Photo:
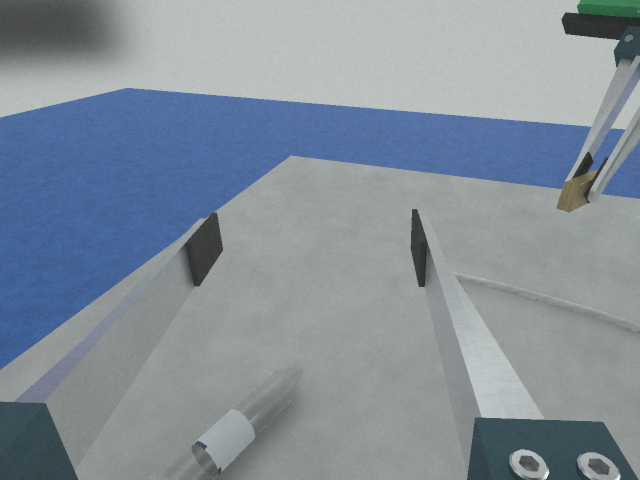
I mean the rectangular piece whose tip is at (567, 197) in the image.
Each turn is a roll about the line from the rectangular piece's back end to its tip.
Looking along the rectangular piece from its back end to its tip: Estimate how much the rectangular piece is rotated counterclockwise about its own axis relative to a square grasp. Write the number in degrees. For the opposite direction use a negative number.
-2.8
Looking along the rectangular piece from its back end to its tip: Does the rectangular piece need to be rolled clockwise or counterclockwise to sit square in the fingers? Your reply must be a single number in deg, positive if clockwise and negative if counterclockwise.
-2.8
